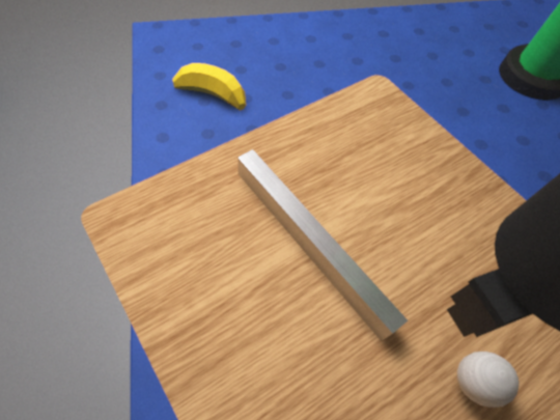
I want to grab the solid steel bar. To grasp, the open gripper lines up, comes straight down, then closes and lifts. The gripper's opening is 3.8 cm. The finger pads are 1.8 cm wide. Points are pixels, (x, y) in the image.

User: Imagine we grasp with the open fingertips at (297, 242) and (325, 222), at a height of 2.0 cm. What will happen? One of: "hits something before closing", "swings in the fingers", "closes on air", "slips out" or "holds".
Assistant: holds
